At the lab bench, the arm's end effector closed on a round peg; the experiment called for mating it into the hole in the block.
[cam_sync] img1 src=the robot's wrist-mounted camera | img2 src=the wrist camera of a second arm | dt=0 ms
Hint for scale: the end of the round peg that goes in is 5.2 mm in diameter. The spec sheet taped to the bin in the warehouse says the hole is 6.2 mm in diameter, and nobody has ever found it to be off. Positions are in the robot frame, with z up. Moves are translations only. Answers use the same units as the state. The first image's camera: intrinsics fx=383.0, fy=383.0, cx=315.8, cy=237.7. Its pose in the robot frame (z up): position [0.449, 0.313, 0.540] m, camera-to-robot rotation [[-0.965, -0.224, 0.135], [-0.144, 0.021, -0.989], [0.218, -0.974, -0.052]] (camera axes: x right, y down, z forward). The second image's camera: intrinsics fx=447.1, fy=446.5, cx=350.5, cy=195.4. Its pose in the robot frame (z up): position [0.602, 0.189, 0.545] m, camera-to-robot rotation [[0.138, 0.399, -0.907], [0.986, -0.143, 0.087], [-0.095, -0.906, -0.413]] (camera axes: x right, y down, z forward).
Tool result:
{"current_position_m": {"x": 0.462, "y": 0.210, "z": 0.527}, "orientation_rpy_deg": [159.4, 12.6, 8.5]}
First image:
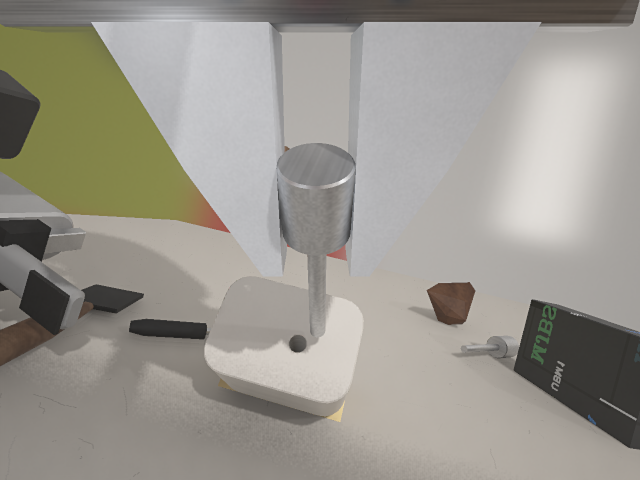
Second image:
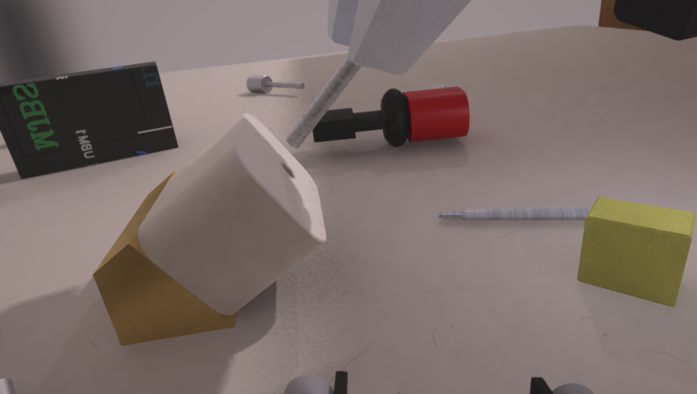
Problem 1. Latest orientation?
[159.4, 12.6, 8.5]

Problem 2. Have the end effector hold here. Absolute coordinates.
{"x": 0.462, "y": 0.210, "z": 0.527}
